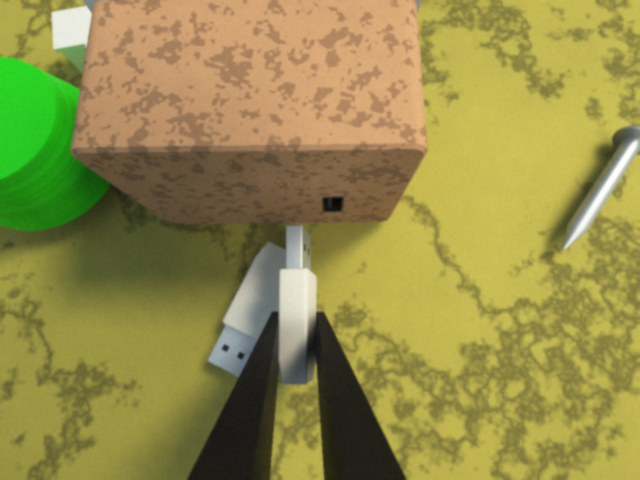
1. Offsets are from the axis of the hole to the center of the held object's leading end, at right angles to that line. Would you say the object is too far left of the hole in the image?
Yes
